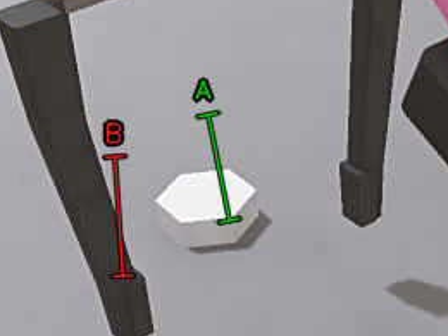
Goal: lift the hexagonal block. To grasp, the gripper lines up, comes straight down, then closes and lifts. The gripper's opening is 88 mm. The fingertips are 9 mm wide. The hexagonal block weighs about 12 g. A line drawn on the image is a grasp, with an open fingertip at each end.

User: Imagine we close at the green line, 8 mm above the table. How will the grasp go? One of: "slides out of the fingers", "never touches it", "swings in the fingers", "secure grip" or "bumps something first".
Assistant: bumps something first
